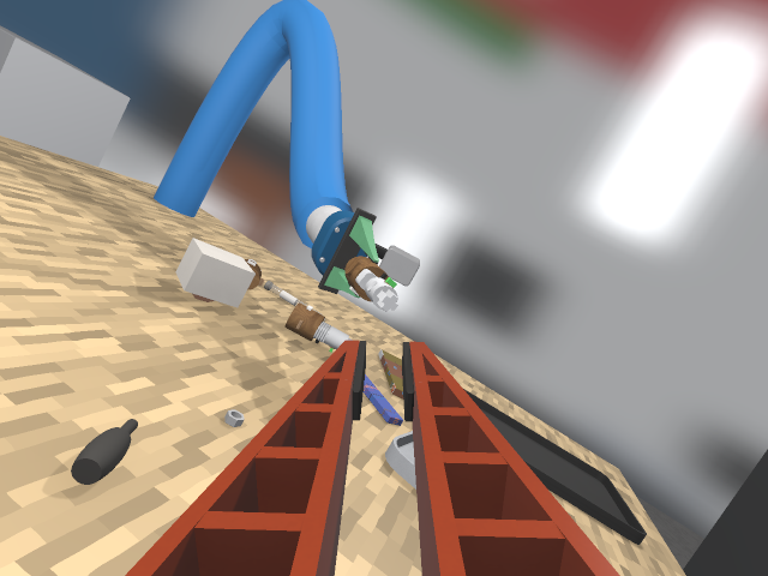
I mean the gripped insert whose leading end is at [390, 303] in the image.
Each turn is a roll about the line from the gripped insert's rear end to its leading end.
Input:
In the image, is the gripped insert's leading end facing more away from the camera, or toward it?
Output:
Toward
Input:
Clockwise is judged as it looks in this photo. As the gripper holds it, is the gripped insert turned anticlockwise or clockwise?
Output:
Clockwise
